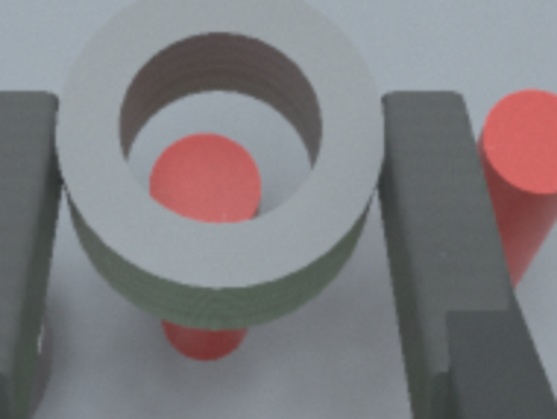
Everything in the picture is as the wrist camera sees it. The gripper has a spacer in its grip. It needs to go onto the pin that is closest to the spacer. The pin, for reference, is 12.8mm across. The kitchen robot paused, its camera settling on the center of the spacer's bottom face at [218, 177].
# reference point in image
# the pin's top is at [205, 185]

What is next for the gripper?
It's lined up and straight, so push it straight on.
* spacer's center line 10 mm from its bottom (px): [219, 144]
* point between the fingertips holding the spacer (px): [219, 138]
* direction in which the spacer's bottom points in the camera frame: [-0.01, 0.54, 0.84]
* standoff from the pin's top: 3 mm
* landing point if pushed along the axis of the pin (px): [218, 186]
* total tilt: 0.5 degrees
